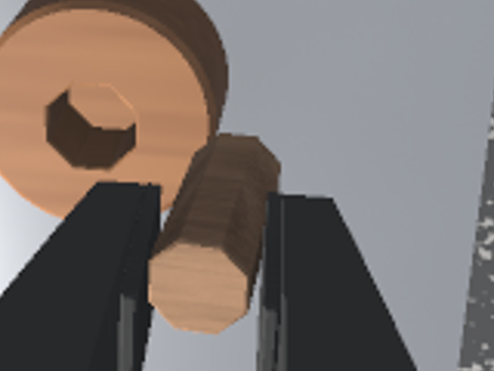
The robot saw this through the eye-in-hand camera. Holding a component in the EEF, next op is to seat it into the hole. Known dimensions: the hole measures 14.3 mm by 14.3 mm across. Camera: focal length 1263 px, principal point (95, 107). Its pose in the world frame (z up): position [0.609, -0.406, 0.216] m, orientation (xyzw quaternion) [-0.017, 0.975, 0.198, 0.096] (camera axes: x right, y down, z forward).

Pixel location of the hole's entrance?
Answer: (91, 127)
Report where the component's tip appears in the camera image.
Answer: (236, 173)
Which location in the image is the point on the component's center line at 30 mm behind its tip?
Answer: (204, 268)
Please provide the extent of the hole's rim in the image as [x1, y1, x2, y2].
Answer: [47, 85, 135, 168]
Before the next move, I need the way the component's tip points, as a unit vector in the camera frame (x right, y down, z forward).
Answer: [0.24, -0.37, 0.90]
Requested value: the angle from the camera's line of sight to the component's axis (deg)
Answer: 26°
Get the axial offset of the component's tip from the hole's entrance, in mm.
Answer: 7.3 mm
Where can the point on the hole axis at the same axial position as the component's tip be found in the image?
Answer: (81, 146)
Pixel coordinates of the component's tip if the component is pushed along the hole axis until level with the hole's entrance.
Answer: (241, 153)
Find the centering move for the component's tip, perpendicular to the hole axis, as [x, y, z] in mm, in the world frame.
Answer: [24.2, -2.5, 0.0]
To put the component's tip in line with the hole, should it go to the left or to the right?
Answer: left
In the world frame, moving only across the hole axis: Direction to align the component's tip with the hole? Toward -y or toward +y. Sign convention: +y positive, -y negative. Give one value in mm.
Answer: -2.5
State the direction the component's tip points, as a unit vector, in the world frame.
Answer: [-0.05, 0.01, -1.00]
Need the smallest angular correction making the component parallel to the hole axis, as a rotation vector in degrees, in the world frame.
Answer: [-1, -3, 0]
